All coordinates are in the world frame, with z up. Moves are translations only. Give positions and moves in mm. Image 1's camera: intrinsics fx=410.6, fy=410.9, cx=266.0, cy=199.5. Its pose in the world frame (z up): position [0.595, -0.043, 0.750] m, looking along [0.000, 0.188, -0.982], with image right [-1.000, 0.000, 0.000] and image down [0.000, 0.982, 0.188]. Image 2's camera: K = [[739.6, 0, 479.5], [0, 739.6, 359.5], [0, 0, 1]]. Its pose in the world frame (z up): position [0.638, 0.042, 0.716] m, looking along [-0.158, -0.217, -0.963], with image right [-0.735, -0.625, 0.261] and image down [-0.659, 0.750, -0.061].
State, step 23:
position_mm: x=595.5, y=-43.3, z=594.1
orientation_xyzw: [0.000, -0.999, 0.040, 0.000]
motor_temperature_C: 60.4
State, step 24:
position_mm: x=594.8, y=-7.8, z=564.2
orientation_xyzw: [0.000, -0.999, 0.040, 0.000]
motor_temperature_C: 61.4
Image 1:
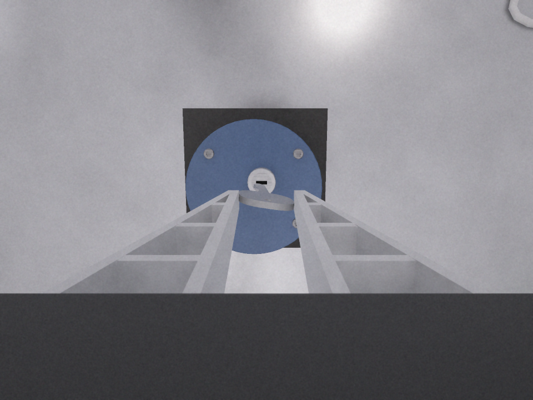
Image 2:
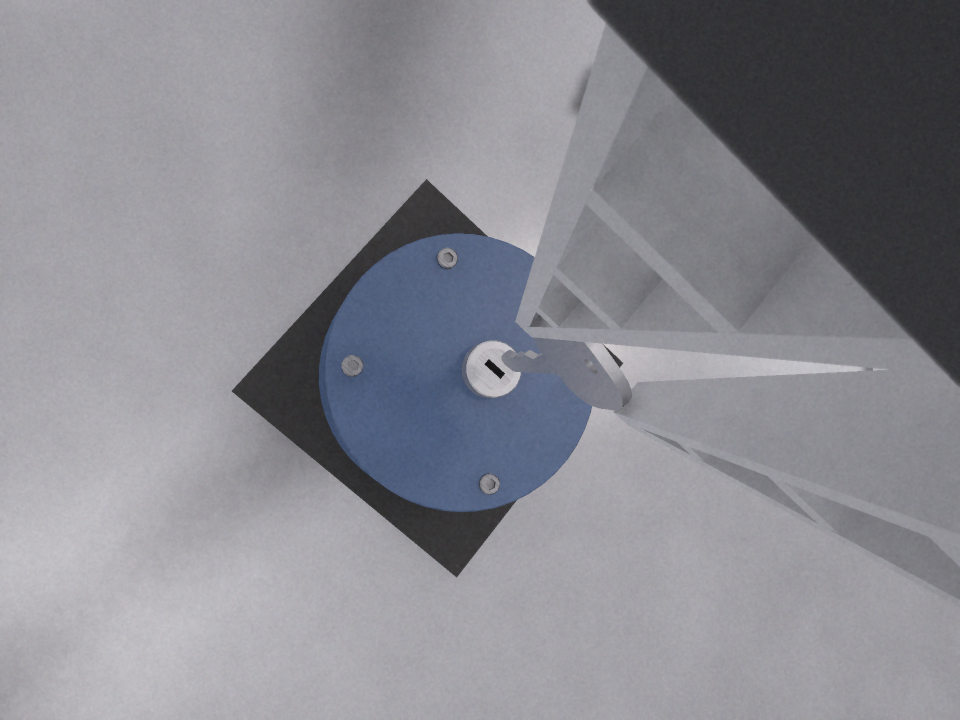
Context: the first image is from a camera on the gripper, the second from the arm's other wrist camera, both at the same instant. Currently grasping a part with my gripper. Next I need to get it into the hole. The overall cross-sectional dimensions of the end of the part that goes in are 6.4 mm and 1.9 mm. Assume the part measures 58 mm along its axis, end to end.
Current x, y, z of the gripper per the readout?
x=594.8, y=-7.8, z=564.2
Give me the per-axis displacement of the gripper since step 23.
x=-0.7, y=35.5, z=-29.9
